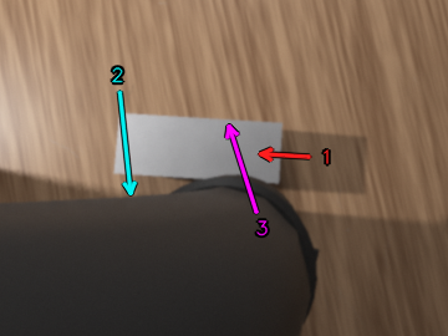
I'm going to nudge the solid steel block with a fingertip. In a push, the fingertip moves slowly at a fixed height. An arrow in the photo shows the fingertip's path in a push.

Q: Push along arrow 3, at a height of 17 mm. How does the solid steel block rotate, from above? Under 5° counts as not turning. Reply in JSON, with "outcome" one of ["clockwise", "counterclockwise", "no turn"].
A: {"outcome": "counterclockwise"}
